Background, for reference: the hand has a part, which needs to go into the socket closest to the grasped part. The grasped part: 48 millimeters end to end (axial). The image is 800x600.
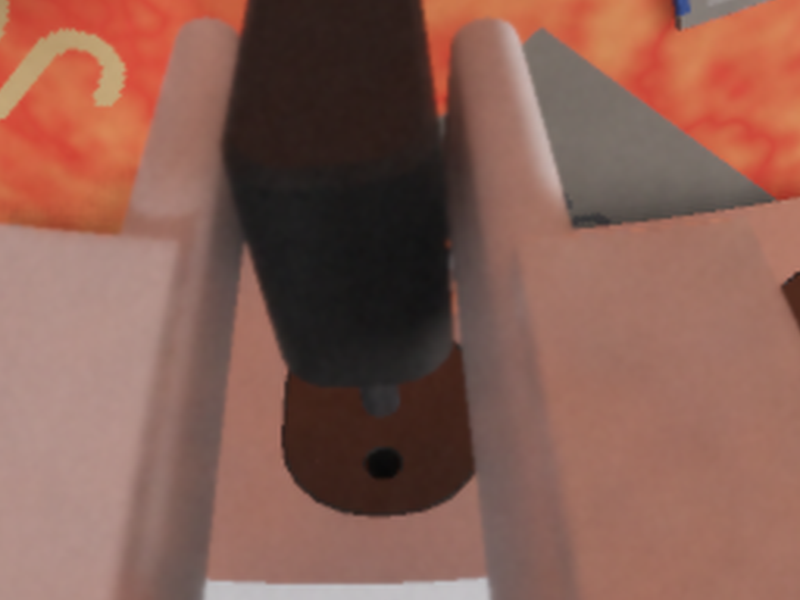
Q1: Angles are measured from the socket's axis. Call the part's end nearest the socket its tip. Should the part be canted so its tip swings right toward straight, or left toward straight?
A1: Left
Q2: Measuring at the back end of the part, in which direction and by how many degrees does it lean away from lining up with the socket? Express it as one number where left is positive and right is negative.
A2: +5.2°
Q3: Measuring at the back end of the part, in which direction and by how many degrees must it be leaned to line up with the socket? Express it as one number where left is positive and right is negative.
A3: -5.2°
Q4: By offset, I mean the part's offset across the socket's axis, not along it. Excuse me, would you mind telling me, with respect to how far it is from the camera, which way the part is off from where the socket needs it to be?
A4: Too near the camera
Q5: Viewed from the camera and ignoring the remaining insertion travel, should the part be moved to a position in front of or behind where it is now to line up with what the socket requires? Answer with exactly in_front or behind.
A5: behind
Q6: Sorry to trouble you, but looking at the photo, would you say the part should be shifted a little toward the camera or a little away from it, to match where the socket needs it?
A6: away
